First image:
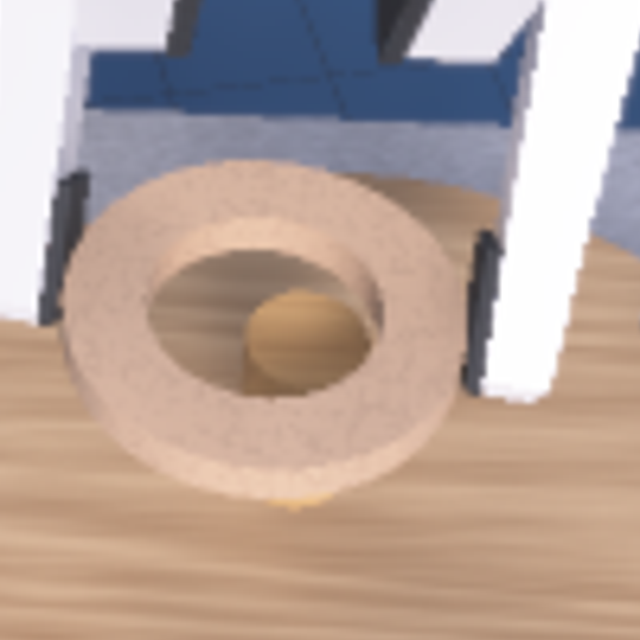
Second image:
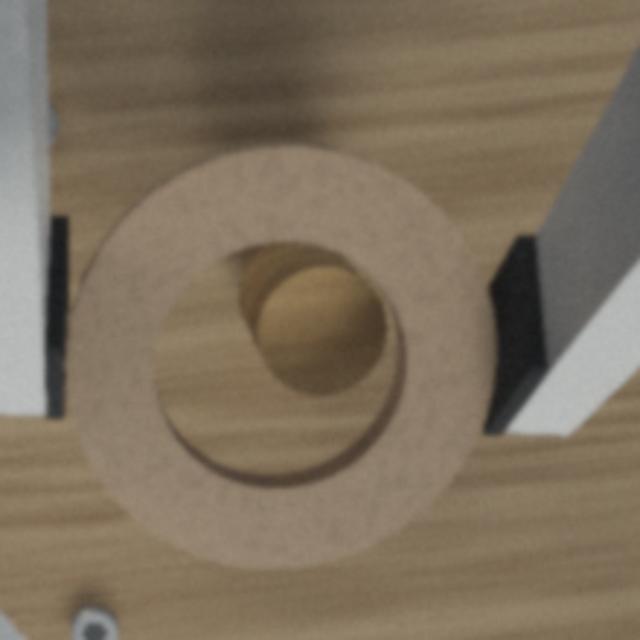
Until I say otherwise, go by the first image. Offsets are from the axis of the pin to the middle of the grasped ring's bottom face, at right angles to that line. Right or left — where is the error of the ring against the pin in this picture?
Left

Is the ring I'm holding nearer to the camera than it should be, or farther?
It's nearer than it should be.
